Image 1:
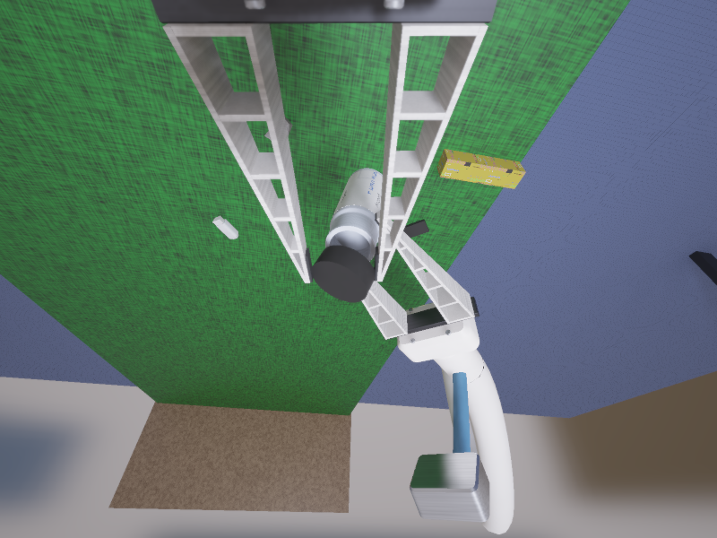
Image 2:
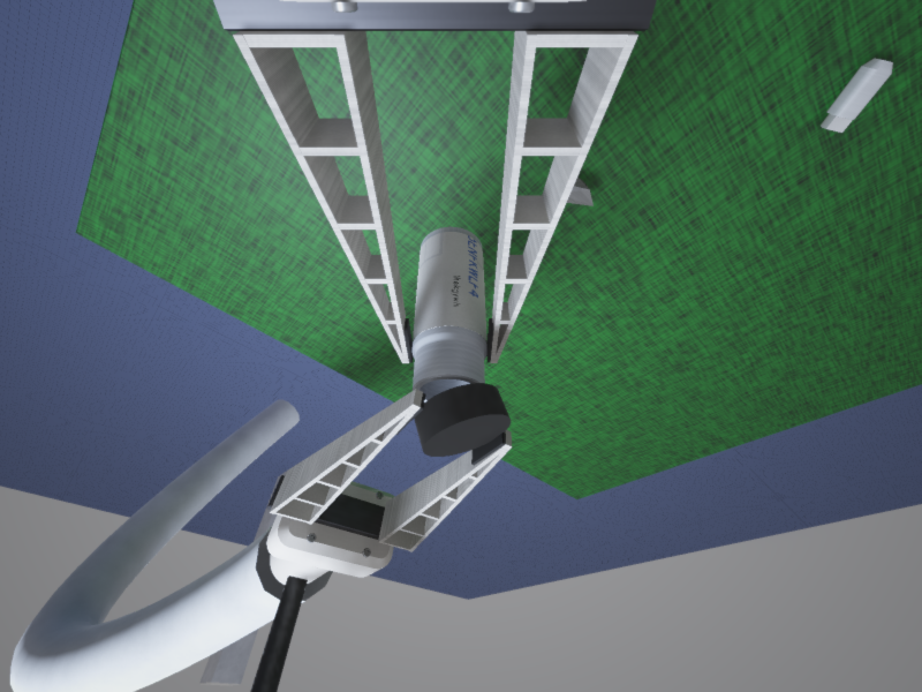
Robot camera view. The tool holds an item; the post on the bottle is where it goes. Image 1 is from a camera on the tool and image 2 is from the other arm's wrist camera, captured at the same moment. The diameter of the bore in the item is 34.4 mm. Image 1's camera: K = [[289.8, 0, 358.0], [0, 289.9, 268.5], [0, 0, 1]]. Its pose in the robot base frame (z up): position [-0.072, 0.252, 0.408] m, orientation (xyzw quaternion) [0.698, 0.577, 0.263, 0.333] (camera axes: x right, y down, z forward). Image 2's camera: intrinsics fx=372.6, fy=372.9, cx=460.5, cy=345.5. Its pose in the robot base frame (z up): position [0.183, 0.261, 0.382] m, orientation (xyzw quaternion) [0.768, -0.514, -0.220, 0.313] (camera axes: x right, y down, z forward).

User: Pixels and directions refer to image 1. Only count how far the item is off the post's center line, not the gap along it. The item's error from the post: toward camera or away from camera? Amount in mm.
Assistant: Away from camera, 7.2 mm.
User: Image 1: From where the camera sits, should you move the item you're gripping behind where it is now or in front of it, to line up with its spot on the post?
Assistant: In front
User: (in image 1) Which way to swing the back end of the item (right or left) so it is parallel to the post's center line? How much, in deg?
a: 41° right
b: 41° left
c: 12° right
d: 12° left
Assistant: c
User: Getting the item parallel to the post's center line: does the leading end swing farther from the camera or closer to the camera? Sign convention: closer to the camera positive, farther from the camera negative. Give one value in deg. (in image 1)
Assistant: -14
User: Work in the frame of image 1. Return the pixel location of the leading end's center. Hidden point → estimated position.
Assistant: [348, 266]
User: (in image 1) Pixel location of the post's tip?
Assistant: [349, 248]
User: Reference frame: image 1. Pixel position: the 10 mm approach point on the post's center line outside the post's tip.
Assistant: [347, 257]
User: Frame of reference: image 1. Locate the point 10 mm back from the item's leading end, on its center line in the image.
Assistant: [341, 278]
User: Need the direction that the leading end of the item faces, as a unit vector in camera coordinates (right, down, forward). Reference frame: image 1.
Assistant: [0.39, -0.72, 0.58]
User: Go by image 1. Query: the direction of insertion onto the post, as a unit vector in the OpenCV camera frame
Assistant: [0.15, -0.64, 0.76]
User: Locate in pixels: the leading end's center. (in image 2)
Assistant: [457, 406]
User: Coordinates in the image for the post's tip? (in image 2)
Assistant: [449, 392]
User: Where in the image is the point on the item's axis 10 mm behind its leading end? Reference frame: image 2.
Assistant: [464, 428]
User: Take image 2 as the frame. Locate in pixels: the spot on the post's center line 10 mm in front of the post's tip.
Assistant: [448, 414]
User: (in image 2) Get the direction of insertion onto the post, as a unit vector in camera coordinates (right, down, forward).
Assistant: [0.00, -0.84, 0.54]
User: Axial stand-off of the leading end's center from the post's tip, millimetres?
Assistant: 9.3 mm
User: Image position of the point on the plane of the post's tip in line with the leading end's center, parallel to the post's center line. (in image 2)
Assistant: [457, 386]
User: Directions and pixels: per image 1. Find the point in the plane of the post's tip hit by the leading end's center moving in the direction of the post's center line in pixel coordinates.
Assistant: [350, 257]
